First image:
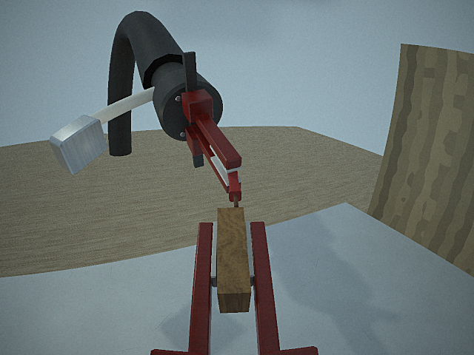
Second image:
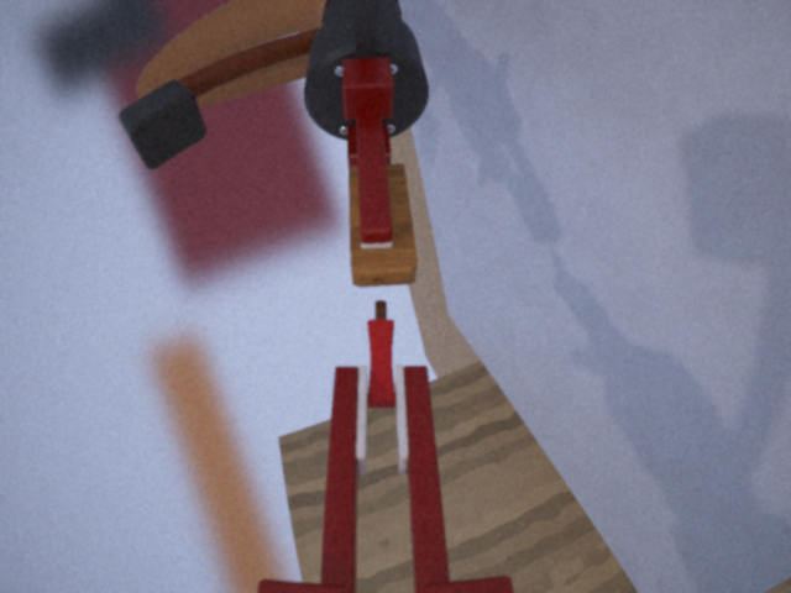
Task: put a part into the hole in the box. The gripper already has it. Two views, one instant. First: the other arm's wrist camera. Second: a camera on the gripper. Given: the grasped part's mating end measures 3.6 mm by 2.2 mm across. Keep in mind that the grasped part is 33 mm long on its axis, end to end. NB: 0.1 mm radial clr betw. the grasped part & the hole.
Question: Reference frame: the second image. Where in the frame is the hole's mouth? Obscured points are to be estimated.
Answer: (379, 280)

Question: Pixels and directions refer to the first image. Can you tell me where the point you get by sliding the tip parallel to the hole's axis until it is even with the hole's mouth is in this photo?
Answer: (237, 215)

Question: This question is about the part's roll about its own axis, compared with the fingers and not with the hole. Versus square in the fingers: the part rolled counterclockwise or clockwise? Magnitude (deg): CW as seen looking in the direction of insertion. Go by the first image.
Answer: Hard to tell from this view: somewhere between 15.0° clockwise and 17.0° counterclockwise. I'd look again from closer, or from another side.

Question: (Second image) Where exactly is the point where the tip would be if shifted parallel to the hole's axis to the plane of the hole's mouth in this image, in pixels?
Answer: (379, 285)

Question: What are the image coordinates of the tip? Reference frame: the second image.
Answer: (380, 302)

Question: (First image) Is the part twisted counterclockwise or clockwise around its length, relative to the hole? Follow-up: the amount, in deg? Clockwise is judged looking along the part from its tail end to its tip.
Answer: Can't tell exactly from this view: probably between 14.0° clockwise and 19.0° counterclockwise. I'd look again from closer, or from another side.

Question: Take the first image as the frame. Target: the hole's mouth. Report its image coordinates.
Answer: (230, 216)

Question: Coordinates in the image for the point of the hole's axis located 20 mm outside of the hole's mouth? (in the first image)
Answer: (229, 189)

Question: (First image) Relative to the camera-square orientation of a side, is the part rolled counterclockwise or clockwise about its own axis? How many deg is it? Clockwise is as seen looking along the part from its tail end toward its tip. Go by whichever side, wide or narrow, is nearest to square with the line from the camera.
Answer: Hard to tell from this view: probably between 10.0° clockwise and 37.0° counterclockwise. I'd look again from closer, or from another side.

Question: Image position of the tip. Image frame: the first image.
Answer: (236, 207)

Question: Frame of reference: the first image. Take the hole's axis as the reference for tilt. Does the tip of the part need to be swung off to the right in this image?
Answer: No.

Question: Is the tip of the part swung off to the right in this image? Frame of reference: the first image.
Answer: Yes.

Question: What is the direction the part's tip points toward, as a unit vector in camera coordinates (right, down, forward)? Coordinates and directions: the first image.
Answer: [0.09, 0.66, -0.74]

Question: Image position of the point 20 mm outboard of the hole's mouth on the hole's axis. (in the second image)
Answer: (383, 339)

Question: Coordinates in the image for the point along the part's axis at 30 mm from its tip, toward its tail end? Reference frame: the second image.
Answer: (381, 395)

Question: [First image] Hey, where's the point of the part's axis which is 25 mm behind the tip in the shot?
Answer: (232, 175)

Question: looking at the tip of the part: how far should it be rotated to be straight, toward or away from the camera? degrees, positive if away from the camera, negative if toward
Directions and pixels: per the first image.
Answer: -3.4°

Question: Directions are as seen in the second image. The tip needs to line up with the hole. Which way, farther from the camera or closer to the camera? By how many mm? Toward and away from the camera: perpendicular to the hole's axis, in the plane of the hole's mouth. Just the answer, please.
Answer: Closer, 3.2 mm
